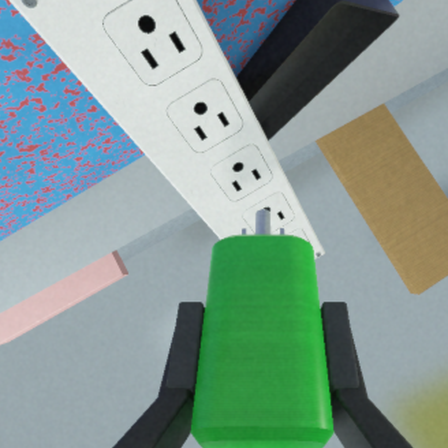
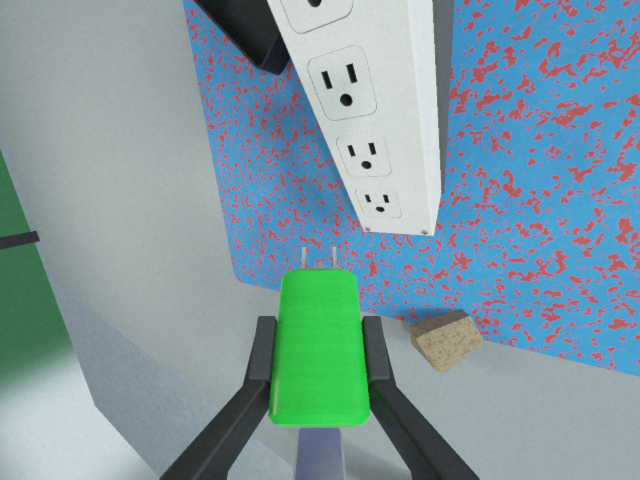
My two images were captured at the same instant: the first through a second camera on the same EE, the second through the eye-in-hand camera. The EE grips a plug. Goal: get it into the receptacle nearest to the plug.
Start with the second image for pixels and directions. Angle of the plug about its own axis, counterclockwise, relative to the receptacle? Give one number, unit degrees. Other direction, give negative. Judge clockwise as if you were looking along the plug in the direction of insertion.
-22
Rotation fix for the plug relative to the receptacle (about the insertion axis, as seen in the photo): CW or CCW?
CCW
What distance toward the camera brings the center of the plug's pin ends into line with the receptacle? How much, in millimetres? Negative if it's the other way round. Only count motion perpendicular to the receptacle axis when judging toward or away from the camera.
-2.8
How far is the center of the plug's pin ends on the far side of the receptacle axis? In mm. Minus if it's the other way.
-2.8
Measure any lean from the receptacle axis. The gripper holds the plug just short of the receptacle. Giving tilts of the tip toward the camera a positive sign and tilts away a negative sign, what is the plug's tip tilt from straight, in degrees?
-11°
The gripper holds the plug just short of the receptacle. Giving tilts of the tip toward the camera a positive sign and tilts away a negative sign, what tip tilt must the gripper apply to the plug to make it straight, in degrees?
+11°
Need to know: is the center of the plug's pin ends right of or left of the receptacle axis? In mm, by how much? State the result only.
Left, 2.1 mm
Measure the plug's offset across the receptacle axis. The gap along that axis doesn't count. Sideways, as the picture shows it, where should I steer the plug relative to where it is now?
Further right
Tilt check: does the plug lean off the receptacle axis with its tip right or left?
Left
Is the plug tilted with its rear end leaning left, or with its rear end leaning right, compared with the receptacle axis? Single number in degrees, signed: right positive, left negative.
19
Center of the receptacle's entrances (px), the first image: [206, 118]
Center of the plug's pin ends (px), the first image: [263, 223]
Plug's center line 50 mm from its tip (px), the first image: [262, 392]
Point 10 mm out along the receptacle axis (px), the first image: [212, 128]
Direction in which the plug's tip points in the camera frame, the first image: [0.00, -0.75, 0.66]
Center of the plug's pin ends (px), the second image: [319, 257]
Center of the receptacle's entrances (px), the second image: [363, 157]
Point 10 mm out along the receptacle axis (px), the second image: [359, 168]
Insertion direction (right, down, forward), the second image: [0.35, -0.81, 0.47]
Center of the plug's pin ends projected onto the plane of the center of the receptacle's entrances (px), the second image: [362, 152]
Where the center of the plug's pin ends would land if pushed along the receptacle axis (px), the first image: [211, 123]
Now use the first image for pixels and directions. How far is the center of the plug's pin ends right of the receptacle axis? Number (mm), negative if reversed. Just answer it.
0.6
